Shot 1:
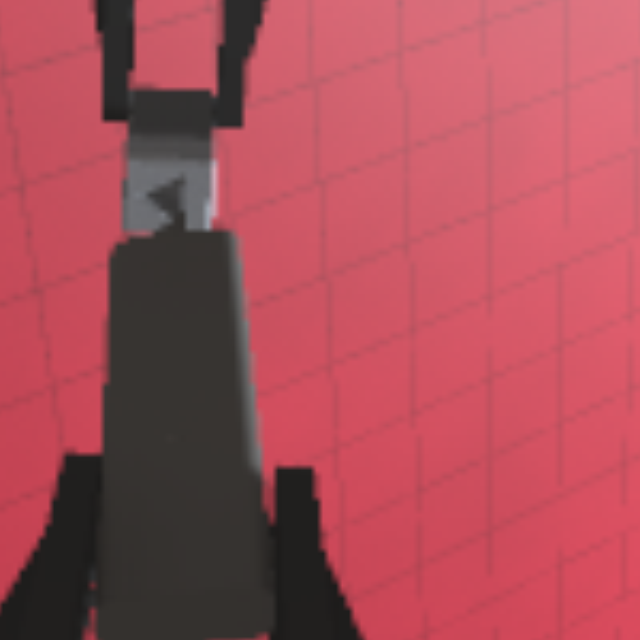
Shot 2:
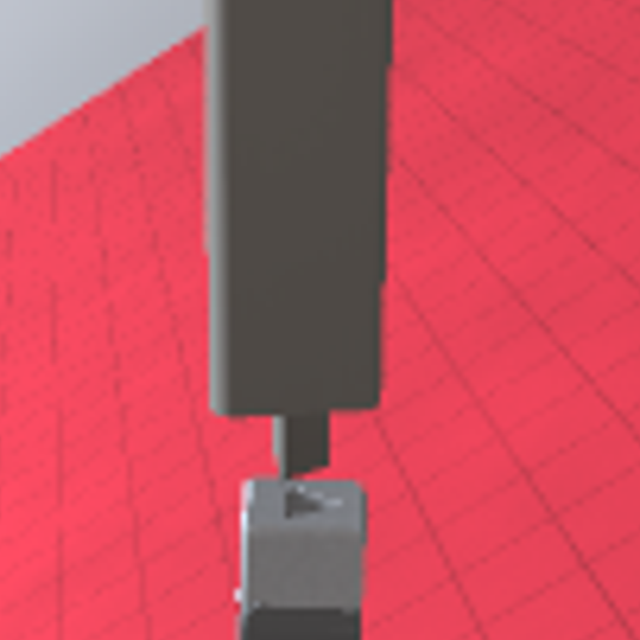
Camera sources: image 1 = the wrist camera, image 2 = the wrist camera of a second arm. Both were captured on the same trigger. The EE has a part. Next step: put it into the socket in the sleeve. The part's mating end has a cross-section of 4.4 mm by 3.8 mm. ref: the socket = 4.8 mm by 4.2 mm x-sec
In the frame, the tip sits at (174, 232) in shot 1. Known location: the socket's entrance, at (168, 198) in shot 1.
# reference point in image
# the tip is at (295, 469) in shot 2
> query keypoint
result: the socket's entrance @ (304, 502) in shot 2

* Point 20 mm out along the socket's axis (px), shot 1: (163, 281)
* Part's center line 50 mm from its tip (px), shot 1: (182, 509)
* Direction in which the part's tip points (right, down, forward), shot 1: [-0.01, -0.46, 0.89]
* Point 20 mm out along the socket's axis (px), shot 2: (316, 235)
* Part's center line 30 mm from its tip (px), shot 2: (298, 52)
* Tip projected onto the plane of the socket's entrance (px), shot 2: (294, 483)
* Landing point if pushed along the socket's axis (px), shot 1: (174, 227)
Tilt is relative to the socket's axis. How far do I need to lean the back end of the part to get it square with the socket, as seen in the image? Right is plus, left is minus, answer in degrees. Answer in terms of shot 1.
-2°
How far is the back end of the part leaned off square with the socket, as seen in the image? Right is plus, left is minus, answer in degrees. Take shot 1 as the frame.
2°
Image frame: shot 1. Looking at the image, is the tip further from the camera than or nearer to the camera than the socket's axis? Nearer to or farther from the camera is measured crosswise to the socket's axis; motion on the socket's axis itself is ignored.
Further
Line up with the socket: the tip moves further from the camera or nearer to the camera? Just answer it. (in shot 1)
Nearer
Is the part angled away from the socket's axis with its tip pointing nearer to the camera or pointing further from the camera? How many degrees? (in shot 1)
Nearer, 2°
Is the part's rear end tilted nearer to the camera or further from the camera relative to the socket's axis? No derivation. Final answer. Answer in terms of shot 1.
Further
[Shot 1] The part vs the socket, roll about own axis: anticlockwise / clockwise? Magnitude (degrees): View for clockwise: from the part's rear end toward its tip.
Can't tell exactly from this view: somewhere between 8° clockwise and 27° anticlockwise. A closer look or another angle would help.
